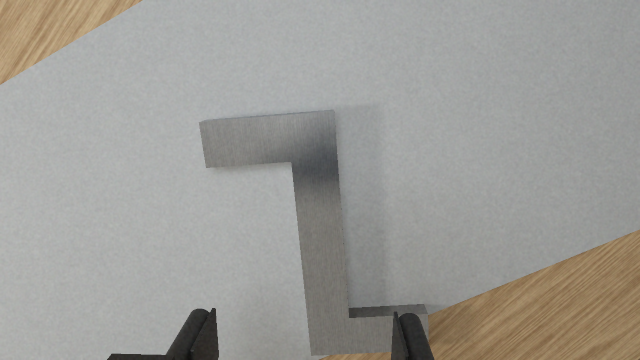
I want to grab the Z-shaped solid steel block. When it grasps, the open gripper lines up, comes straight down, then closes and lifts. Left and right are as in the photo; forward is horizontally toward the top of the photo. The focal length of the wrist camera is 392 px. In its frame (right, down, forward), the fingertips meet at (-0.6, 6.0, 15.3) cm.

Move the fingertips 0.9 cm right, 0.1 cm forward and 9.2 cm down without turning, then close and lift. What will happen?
It's held firmly, and lifts cleanly.
